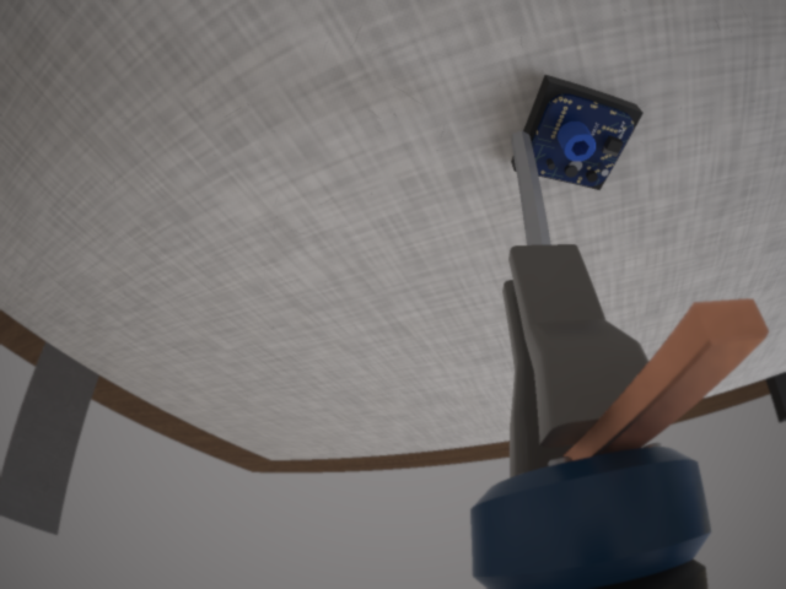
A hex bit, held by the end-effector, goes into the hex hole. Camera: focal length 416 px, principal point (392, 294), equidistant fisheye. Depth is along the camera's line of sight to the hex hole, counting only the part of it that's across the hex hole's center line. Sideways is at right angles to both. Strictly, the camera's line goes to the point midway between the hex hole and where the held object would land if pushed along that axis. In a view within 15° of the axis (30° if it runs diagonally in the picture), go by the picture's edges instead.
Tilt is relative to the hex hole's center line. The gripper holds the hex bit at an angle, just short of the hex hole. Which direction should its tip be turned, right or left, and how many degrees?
Left, 6 degrees
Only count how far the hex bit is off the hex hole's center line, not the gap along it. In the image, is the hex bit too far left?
Yes
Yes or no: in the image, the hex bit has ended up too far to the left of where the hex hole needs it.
Yes
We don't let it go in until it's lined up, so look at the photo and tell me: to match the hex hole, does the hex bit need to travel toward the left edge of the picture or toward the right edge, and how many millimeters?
Toward the right edge, 23 mm
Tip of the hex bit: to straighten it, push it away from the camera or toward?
Away
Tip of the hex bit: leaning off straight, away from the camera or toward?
Toward
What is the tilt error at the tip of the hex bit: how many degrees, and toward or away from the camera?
2° toward the camera
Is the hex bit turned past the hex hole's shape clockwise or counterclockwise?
counterclockwise
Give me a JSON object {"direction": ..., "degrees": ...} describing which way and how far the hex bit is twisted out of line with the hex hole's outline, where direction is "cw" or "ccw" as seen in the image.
{"direction": "ccw", "degrees": 13}
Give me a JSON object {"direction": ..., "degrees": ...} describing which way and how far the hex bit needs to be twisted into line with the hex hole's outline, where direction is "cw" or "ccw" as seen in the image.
{"direction": "cw", "degrees": 13}
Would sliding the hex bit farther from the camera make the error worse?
No
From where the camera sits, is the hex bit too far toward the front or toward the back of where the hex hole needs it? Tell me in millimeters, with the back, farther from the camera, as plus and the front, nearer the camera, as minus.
-20 mm
